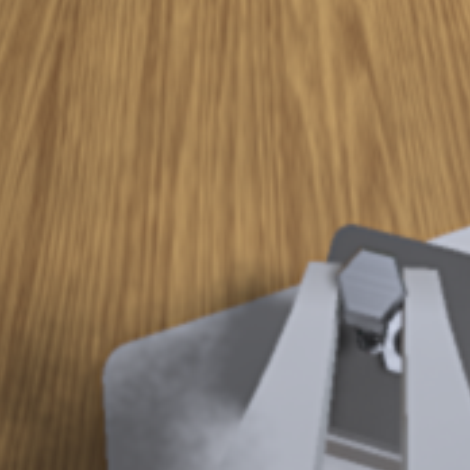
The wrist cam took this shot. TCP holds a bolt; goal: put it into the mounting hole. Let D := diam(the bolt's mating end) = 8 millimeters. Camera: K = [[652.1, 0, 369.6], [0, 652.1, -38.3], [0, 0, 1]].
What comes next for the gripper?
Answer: Move the bolt 10.4 mm to the right and 1.8 mm toward the top of the picture. Then slide it straight in.
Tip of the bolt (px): [371, 336]
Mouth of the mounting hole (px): [409, 342]
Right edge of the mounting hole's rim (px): [425, 342]
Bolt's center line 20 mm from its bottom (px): [371, 317]
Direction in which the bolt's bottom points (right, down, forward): [0.00, 0.65, 0.76]
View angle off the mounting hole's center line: 10 degrees
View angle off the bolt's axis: 11 degrees
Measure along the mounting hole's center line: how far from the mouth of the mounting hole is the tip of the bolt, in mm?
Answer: Can't tell exactly from nearly end-on: roughly 9 to 31 mm. A look from the side would help.
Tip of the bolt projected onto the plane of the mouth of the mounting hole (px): [371, 349]
